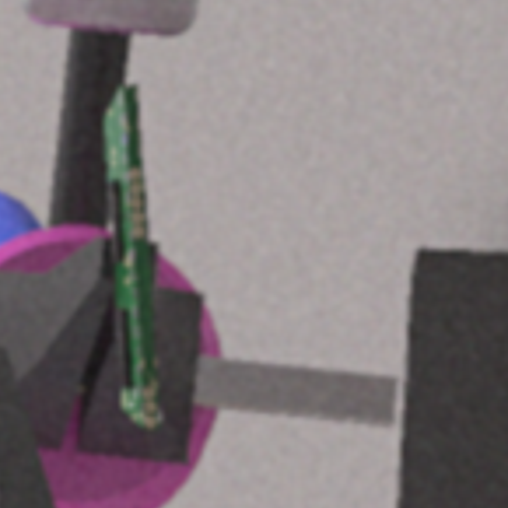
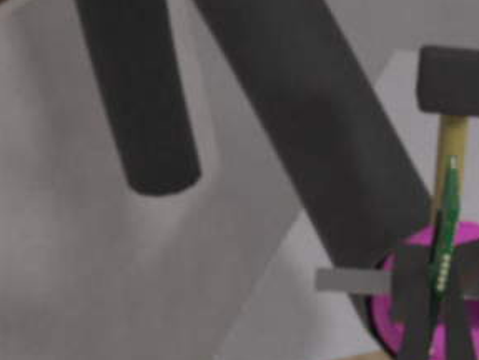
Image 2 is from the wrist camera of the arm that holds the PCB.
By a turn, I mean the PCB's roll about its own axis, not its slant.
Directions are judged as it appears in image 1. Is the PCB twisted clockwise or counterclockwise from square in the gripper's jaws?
Counterclockwise

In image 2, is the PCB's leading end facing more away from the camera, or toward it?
Away
